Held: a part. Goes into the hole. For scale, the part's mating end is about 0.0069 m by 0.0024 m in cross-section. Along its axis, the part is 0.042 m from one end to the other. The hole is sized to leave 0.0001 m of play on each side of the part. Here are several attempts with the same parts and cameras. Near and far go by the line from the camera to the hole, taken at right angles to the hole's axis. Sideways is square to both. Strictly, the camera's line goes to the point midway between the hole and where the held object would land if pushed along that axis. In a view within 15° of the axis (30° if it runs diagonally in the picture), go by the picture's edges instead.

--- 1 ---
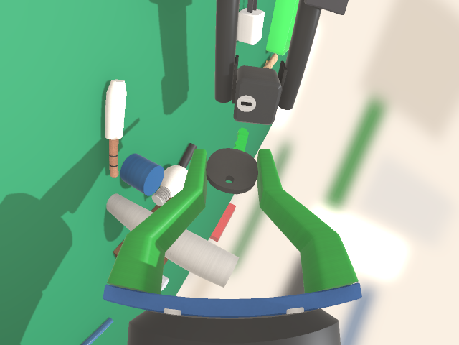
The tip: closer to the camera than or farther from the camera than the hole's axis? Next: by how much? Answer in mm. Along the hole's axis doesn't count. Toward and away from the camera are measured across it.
0.3 mm farther
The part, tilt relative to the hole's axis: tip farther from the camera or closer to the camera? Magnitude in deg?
0°
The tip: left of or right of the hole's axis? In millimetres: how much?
1.7 mm left
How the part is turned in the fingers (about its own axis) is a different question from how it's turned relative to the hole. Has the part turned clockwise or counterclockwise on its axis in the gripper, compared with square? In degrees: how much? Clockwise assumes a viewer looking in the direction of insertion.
8° clockwise
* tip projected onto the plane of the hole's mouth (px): [243, 104]
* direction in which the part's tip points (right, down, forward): [0.21, -0.75, 0.62]

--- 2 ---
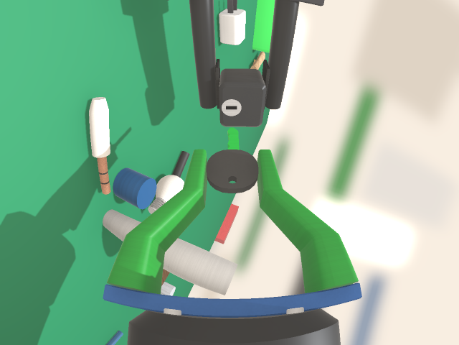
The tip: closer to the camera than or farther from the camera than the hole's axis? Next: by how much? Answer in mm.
0.0 mm
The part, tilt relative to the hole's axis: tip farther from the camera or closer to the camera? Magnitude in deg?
0°
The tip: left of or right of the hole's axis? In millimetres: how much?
0.0 mm
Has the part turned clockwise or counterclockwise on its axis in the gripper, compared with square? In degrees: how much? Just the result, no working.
0°
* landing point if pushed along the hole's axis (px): [231, 107]
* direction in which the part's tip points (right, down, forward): [0.00, -0.76, 0.65]

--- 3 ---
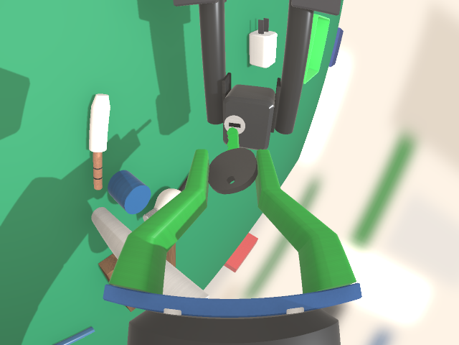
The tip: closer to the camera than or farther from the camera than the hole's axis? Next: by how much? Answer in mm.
1.6 mm closer
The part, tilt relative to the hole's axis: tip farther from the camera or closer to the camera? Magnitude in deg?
3° closer
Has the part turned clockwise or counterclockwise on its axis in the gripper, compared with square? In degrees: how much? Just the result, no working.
22° counterclockwise
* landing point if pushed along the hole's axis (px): [234, 122]
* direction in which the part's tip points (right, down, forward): [0.00, -0.76, 0.65]

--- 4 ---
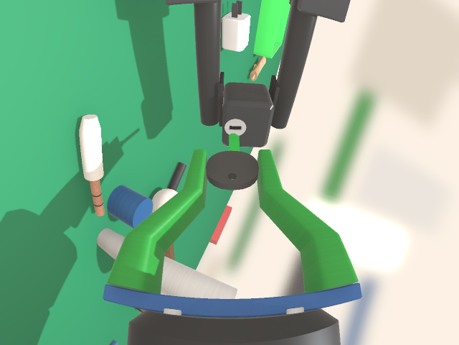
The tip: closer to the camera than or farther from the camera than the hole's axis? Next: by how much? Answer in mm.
0.1 mm closer
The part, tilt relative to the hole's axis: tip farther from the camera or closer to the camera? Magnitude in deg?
9° farther
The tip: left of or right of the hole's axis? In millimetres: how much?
1.6 mm left
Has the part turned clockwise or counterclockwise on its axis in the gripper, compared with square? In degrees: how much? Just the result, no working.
0°
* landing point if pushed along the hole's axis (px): [232, 127]
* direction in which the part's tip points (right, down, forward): [0.02, -0.65, 0.76]

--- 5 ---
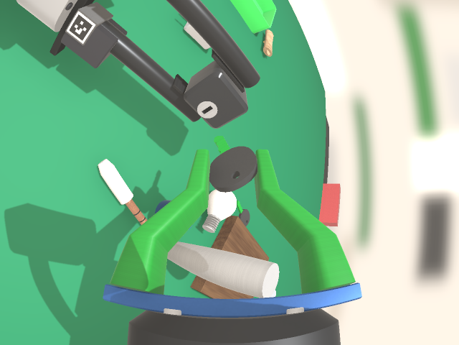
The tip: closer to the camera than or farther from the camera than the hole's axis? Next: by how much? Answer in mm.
5.2 mm farther
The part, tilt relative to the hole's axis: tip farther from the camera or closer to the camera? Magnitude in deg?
14° farther
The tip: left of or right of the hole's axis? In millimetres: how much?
7.8 mm right
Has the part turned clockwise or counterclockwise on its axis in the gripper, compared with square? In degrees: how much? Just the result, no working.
26° counterclockwise
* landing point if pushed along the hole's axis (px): [218, 117]
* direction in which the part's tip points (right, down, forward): [-0.28, -0.58, 0.76]

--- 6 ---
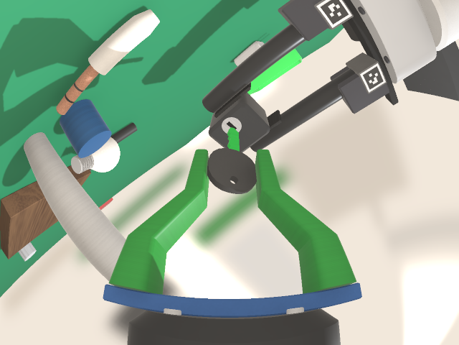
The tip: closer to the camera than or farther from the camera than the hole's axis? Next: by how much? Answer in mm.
7.3 mm closer
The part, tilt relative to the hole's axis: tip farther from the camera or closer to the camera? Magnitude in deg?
8° closer
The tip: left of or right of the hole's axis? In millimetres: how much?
0.3 mm right
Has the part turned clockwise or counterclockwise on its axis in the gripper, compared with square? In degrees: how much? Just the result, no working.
19° clockwise
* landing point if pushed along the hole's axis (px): [232, 116]
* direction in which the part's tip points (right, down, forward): [0.00, -0.76, 0.65]

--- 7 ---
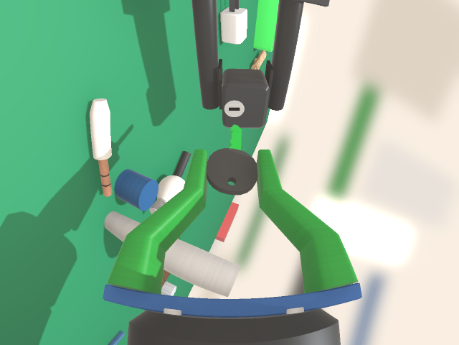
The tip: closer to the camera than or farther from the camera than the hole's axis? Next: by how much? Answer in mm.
2.1 mm closer
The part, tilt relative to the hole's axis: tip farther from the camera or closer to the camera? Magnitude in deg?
4° closer
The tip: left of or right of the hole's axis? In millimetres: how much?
0.1 mm right
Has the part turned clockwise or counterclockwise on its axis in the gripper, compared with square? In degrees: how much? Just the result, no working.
9° clockwise
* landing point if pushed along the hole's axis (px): [234, 106]
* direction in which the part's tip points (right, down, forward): [0.06, -0.81, 0.58]

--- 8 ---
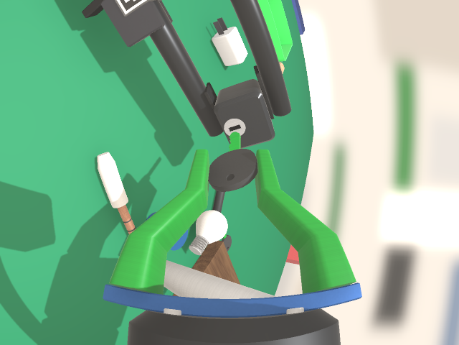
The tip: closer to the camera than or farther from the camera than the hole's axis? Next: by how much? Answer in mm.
0.1 mm closer
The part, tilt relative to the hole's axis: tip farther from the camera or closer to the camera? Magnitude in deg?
0°
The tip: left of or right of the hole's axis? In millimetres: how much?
0.0 mm
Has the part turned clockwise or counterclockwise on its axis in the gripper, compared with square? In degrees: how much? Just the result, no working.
22° counterclockwise
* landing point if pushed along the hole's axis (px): [234, 127]
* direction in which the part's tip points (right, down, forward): [0.05, -0.68, 0.73]
